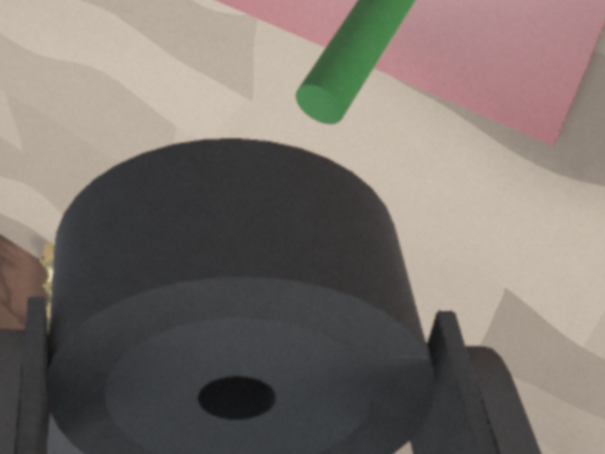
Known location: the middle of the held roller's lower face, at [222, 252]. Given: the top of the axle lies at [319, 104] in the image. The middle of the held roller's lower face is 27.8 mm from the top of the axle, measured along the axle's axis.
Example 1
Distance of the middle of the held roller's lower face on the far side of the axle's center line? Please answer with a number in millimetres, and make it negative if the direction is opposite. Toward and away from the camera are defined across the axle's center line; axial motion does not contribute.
-0.5

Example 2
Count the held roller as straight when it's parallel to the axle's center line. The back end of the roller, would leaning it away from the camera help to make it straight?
Yes

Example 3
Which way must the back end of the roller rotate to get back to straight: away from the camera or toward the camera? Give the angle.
Away from the camera, 16°

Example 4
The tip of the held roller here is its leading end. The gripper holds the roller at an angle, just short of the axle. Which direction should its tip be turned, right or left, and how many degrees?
Right, 30 degrees

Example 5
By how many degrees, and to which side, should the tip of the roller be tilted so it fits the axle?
30° to the right

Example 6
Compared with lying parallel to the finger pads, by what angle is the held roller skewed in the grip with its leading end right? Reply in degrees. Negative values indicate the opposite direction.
0

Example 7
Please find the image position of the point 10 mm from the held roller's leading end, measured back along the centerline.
[229, 323]

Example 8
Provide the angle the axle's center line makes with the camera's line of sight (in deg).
52

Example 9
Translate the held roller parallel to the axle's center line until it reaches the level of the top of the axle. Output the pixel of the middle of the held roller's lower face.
[319, 102]
